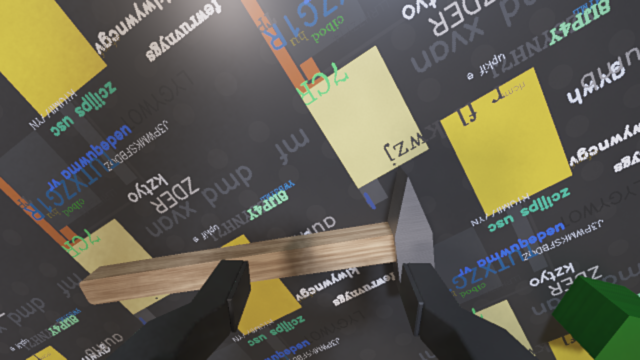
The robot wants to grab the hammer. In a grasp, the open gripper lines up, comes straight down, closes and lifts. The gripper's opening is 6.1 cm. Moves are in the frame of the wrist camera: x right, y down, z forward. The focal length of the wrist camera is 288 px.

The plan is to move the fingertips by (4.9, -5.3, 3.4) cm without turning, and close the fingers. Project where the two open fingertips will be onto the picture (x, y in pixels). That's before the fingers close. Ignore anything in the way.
(359, 153) and (476, 154)

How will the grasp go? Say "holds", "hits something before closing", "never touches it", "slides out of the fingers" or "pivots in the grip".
never touches it

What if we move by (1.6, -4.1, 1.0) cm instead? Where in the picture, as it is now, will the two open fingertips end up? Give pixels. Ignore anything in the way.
(291, 175) and (430, 177)

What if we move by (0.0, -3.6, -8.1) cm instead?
(97, 200) and (582, 205)

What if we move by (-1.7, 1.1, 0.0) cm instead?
(208, 302) and (358, 305)

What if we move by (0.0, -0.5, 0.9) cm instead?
(254, 256) and (395, 258)

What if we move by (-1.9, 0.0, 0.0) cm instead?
(204, 274) and (354, 277)
